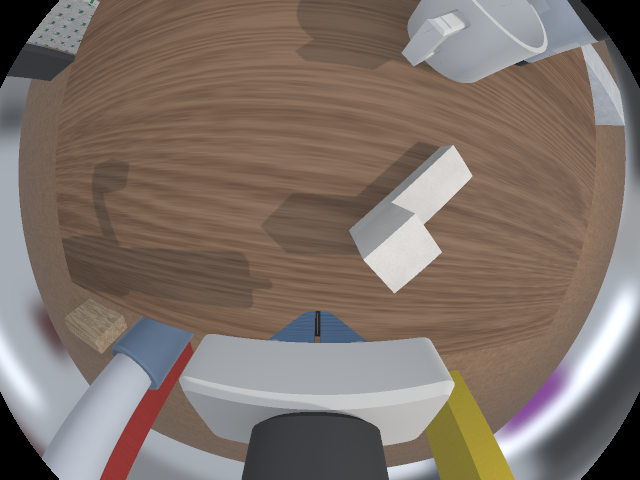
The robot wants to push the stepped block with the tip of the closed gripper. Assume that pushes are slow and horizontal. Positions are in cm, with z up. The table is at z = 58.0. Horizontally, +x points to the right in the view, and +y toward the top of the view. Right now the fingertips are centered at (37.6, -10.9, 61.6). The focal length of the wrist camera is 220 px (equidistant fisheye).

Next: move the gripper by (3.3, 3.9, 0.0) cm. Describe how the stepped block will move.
It slides along with almost no turn.
